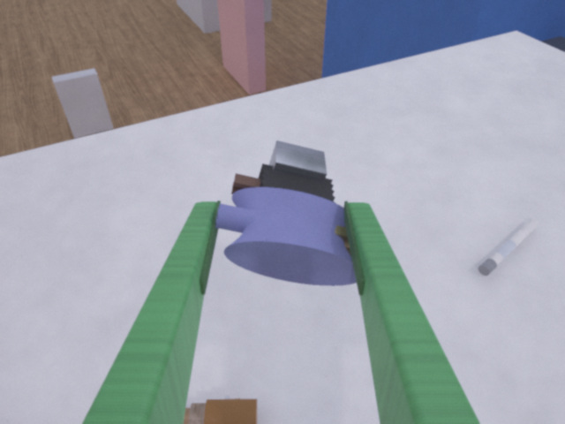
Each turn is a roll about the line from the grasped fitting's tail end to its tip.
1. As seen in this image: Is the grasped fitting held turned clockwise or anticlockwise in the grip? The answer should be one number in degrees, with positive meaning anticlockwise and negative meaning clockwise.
-15.4

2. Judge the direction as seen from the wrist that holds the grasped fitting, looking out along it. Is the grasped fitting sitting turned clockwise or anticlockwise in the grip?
clockwise
